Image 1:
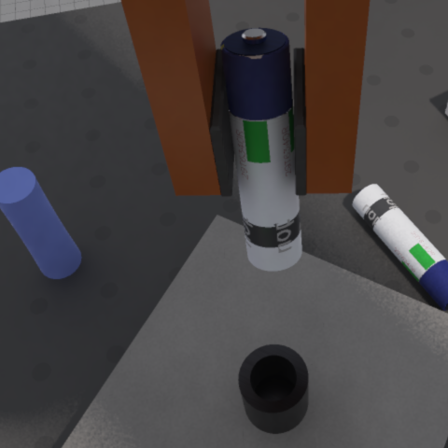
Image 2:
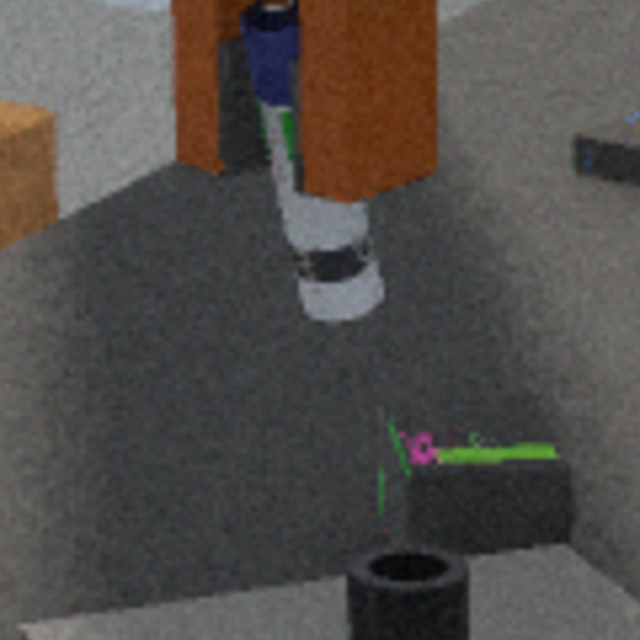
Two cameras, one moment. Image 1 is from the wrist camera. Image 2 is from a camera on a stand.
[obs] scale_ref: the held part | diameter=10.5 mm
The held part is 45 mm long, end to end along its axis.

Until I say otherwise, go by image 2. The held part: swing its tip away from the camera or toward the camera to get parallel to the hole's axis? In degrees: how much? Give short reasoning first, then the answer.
If it were straight, the held part would be seen about 72° from end-on
It's seen about 58° from end-on
Its rear end leans 72 - 58 = 14° toward the camera, so its tip points away from the camera
Final answer: 14 degrees toward

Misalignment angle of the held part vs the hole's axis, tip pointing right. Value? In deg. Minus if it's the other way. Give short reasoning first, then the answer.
Tip at (343, 301)
30 mm back along its center line: (300, 105)
If it were straight, that would be at (342, 78)
The difference has a component of 41.1 px left
At about 7.86 px/mm, that's 41.1 / 7.86 = 5.2 mm
Its rear end leans asin(5.2 / 30) = 10° that way, so its tip points right
Final answer: 10

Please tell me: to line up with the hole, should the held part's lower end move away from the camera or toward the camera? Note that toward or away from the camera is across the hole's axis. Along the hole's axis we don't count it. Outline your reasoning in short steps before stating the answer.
Image 2: tip at (343, 301), hole at (408, 567)
Image 1: tip at (274, 253), hole at (273, 377)
Let g be the gap along the axis, d the offset away from image 2's camera, and s the offset to the right in image 2
s ≈ -8.3 mm
In image 2 it looks 34.6 mm out along the axis: 0.93 g + 0.36 d = 34.6
In image 1 it looks 22.8 mm out along the axis: 0.33 g - 0.79 d - 0.52 s = 22.8
Solving: g = 39.8 mm, d = -6.8 mm
Final answer: Away
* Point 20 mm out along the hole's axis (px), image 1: (269, 345)
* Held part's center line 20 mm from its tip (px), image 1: (266, 169)
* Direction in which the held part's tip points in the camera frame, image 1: [0.05, 0.79, 0.61]
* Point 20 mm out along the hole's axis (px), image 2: (408, 426)
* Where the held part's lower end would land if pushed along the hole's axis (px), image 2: (346, 585)
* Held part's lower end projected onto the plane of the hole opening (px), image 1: (281, 334)

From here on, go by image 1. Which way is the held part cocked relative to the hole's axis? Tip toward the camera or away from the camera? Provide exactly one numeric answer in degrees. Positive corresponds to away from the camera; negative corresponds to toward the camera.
-18

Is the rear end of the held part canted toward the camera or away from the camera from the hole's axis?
Away
